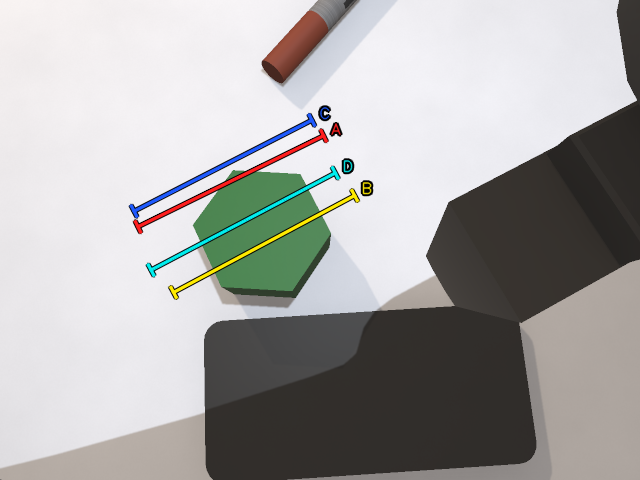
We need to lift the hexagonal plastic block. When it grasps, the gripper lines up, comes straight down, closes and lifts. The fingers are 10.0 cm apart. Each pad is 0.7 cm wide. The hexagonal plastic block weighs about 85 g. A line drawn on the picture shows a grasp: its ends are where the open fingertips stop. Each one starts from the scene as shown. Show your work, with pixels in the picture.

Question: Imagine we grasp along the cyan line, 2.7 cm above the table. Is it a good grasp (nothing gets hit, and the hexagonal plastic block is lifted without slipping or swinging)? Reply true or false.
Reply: Open fingertips: (151, 270) and (335, 172)
Way in: clear.
The fingers overlap it by 0.8 cm from their tips.
Width at the pads: 5.5 cm
Once gripped, the pads press on it head-on.
Weight: about 85 g
Center of mass: (265, 237), 1.0 cm horizontally from the middle of where it's gripped
The pads can hold that.
Answer: true

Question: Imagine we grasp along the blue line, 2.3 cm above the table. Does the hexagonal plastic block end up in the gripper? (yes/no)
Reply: Open fingertips: (134, 211) and (311, 120)
Way in: clear.
Between the pads: nothing. They close 0.6 cm to the side of it.
Answer: no

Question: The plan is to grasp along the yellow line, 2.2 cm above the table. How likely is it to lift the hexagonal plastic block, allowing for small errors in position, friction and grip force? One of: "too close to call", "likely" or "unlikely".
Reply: Open fingertips: (173, 292) and (354, 195)
Way in: clear.
The fingers overlap it by 1.3 cm from their tips.
Width at the pads: 5.5 cm
Once gripped, the pads press on it head-on.
Weight: about 85 g
Center of mass: (265, 237), 0.4 cm horizontally from the middle of where it's gripped
The pads can hold that.
Answer: likely
